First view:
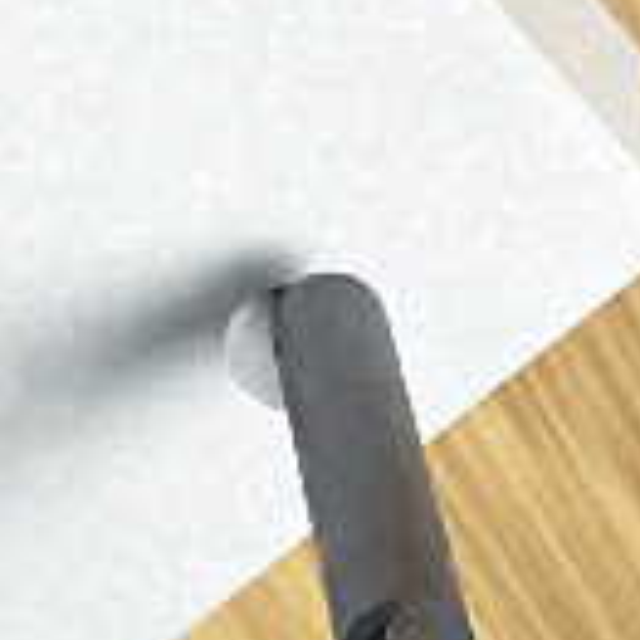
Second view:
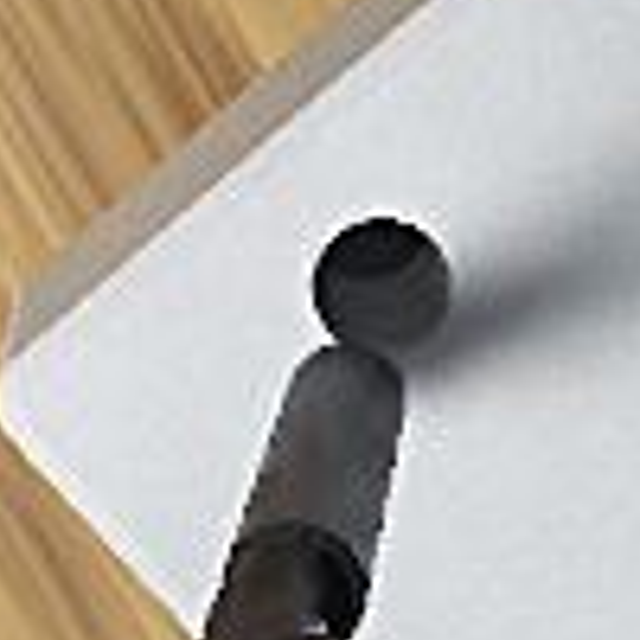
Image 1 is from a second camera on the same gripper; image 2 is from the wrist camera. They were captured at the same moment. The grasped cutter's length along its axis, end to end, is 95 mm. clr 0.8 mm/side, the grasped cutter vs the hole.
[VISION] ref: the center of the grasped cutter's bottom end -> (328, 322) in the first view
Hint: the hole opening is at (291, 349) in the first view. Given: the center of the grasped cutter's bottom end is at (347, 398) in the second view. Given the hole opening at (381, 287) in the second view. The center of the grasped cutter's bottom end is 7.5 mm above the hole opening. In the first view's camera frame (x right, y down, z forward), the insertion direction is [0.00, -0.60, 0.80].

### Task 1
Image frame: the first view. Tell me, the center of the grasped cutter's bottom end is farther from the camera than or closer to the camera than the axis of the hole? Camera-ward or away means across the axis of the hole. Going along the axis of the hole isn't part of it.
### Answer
closer

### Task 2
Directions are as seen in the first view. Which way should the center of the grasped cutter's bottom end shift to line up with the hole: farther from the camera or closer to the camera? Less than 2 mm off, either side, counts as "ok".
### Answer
farther

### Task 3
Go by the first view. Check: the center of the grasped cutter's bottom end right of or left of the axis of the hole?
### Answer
right

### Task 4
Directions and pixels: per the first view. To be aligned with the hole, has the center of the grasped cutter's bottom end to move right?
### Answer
no

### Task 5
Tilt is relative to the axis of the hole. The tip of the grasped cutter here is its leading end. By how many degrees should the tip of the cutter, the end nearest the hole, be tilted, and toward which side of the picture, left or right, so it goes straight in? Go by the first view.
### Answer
6° to the right

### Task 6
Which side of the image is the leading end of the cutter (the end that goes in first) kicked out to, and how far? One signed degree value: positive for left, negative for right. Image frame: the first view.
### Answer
6°
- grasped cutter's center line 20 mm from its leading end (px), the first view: (363, 469)
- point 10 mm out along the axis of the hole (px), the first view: (289, 417)
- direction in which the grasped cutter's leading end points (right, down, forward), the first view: [-0.11, -0.60, 0.79]
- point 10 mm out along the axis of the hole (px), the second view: (390, 321)
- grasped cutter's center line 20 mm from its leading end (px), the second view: (324, 481)
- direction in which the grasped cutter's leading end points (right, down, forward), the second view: [0.11, -0.20, 0.97]
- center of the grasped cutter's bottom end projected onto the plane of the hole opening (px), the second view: (342, 370)
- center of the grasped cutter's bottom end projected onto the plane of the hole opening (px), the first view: (329, 272)
